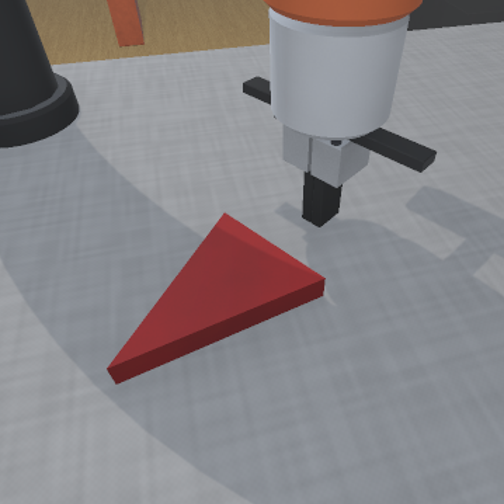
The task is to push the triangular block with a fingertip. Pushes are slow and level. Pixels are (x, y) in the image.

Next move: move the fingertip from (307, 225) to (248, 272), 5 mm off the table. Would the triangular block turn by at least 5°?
No
